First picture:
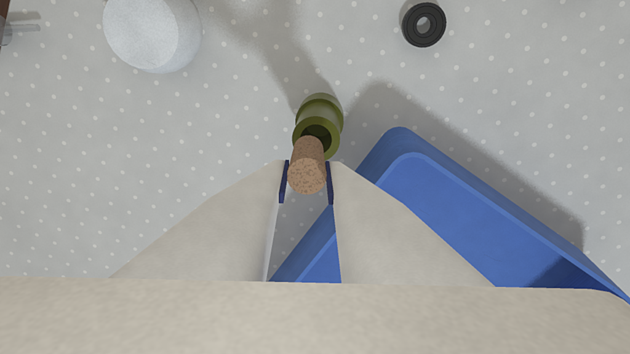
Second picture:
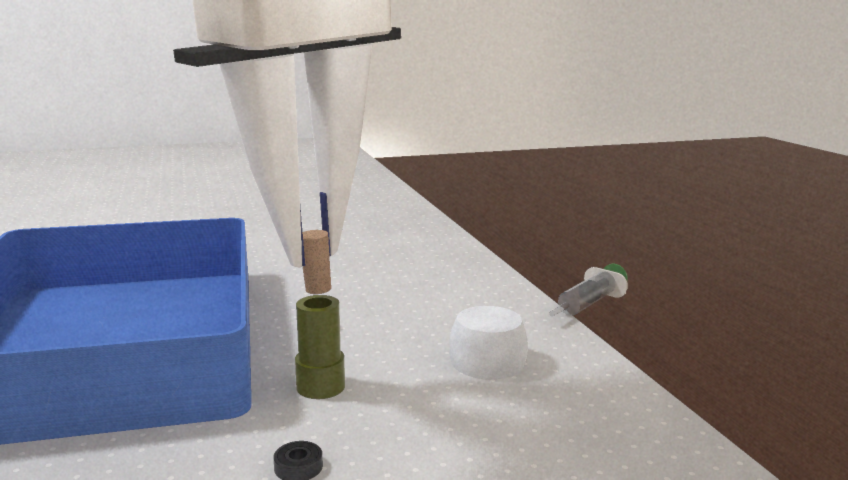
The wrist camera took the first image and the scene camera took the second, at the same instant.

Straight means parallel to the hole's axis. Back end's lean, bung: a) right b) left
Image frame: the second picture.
b
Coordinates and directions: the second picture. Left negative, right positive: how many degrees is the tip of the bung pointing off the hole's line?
3°
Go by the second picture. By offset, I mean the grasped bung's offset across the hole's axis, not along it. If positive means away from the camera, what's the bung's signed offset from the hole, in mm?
+4.3 mm
